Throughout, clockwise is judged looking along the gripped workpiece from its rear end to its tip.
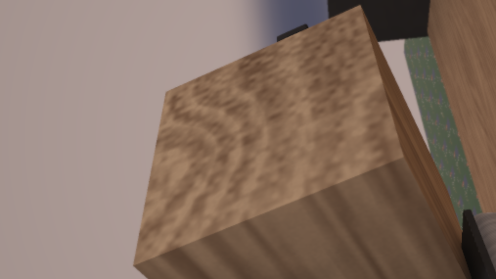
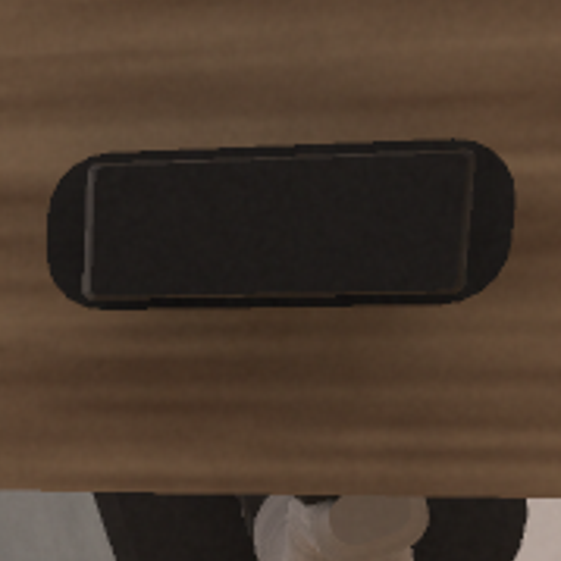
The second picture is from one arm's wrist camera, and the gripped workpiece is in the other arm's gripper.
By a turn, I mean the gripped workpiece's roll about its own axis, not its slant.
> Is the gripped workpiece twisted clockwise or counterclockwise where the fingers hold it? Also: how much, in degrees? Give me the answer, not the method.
Counterclockwise, 20 deg
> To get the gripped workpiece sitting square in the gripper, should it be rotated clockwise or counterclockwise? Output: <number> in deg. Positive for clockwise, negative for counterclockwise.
20
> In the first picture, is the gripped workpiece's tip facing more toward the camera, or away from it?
Away
